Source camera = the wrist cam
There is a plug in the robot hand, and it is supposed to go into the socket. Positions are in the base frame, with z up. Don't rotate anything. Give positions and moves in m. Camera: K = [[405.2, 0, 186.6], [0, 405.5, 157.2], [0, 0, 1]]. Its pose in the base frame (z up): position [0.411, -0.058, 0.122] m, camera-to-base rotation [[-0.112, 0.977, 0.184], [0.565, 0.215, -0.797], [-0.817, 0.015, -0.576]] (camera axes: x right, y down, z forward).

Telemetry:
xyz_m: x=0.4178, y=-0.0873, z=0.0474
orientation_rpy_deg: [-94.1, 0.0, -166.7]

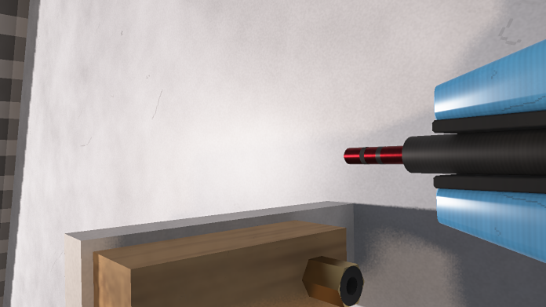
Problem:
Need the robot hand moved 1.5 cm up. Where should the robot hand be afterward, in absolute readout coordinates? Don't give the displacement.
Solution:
x=0.4178, y=-0.0873, z=0.0624
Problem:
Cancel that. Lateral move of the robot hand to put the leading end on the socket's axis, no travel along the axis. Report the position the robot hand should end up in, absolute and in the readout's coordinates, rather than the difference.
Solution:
x=0.4455, y=-0.0810, z=0.0448
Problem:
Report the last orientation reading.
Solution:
[-94.1, 0.0, -166.7]
